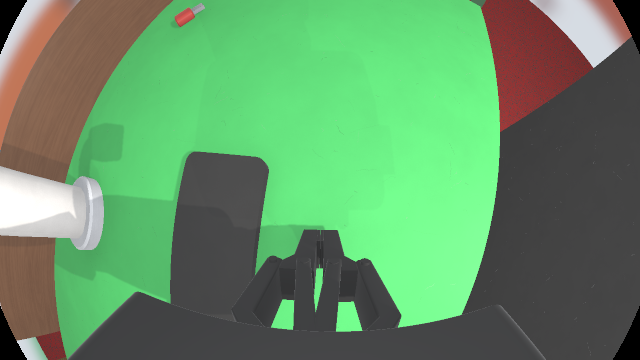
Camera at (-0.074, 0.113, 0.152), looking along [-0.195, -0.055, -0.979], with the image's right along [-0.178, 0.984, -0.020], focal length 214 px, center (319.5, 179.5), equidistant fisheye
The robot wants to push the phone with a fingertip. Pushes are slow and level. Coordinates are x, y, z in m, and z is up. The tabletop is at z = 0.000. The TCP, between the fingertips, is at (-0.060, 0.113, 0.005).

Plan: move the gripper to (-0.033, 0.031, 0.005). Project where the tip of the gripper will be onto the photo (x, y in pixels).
(207, 252)

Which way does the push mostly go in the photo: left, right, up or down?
left

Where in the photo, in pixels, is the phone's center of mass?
(210, 251)

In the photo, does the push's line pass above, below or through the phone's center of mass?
Through it

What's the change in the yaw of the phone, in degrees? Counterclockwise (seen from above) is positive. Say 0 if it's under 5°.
0

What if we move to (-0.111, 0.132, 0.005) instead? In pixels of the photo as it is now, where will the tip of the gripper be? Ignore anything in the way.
(359, 176)
